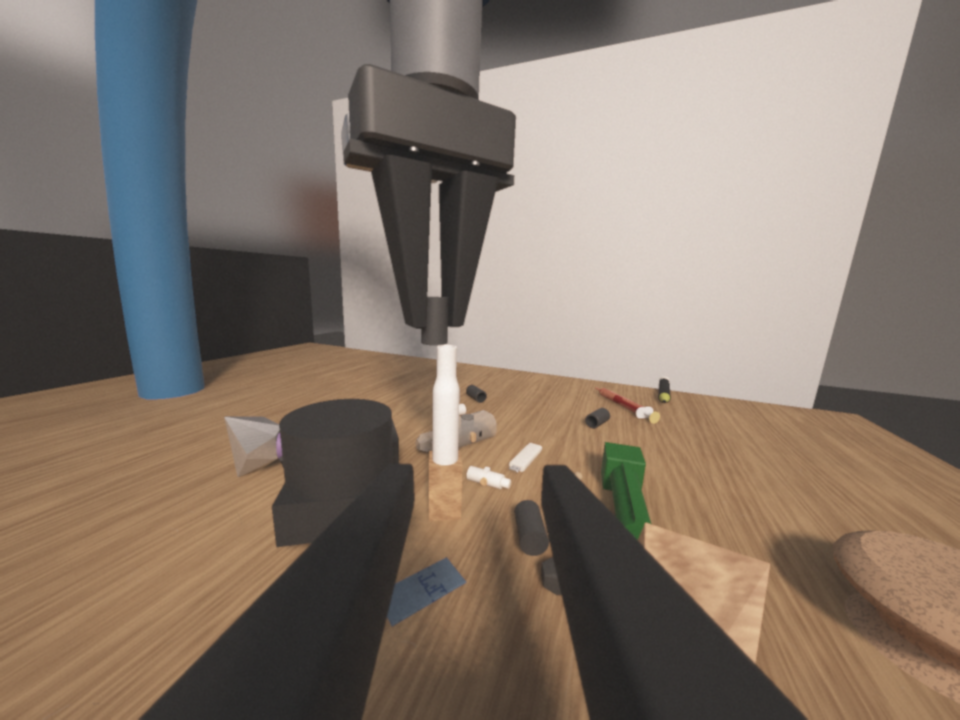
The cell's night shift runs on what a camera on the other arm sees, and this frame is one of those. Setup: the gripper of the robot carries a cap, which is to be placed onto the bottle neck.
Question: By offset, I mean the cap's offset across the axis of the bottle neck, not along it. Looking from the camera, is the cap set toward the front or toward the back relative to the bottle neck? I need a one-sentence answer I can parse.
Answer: It is set toward the back.
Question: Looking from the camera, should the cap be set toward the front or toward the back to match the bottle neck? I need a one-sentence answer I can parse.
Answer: It should be set toward the front.
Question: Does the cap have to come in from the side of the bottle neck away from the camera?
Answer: Yes
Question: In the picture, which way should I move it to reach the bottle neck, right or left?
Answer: right
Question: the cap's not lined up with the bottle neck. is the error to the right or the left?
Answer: to the left
